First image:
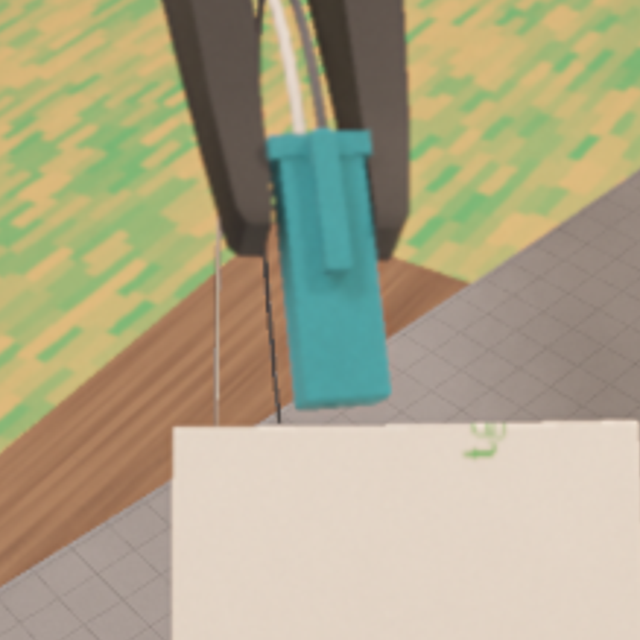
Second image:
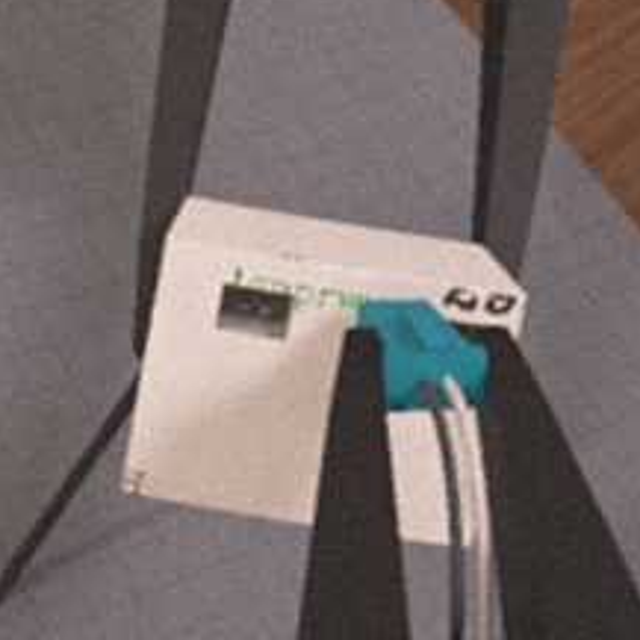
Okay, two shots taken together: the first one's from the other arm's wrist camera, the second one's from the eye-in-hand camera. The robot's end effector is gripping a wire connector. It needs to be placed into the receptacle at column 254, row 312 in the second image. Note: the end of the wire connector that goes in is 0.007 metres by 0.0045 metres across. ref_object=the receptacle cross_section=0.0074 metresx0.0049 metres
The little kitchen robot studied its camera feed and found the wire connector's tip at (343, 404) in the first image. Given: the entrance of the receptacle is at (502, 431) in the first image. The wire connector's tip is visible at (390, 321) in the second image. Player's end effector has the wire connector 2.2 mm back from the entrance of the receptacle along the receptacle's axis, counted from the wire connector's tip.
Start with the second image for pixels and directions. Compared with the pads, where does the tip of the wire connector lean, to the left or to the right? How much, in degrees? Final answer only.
5° left
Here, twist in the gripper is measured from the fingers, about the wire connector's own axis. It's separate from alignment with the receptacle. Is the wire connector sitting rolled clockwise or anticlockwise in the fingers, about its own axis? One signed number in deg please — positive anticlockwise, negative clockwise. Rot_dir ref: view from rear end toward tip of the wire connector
0
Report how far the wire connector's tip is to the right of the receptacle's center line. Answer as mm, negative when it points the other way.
+13.4
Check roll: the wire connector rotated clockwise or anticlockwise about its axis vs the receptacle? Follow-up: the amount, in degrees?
10° anticlockwise
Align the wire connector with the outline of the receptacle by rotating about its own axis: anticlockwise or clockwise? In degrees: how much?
10° clockwise
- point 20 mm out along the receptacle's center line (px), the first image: (491, 196)
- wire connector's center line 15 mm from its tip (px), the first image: (323, 225)
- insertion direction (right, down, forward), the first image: [-0.01, 0.98, -0.21]
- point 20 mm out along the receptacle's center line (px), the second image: (250, 361)
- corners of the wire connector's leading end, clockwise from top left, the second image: (356, 299), (426, 297), (425, 341), (355, 343)
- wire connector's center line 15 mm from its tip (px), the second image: (419, 360)
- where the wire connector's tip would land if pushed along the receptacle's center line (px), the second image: (389, 316)
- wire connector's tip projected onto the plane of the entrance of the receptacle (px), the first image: (343, 431)
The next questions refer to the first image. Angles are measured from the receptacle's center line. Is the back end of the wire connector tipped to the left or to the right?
left
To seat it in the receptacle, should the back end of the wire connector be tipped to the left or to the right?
right
